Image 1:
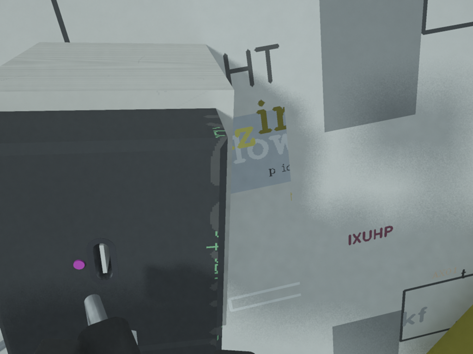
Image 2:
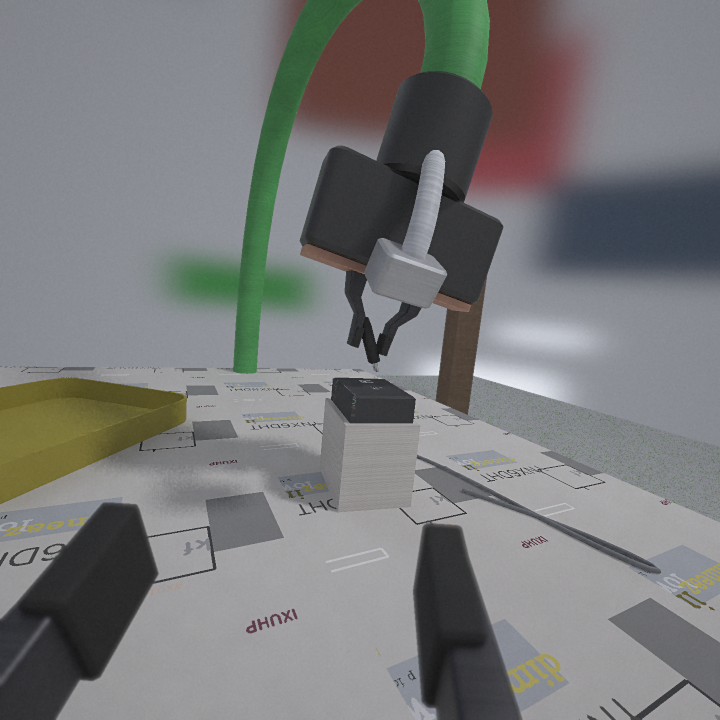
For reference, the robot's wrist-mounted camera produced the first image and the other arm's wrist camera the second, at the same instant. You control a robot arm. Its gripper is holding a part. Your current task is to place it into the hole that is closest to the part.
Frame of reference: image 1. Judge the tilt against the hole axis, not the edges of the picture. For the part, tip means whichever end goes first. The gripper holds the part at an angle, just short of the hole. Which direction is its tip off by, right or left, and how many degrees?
Left, 19.6 degrees
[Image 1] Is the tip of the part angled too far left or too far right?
Too far left
